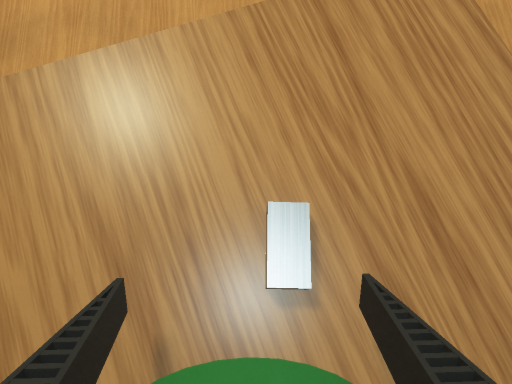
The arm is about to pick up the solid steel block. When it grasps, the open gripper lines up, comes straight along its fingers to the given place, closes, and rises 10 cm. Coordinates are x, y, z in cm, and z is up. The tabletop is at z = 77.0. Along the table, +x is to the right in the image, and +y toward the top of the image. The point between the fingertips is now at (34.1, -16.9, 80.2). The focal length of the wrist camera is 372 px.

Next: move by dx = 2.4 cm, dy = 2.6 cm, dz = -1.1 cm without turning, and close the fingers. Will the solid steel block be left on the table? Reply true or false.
true
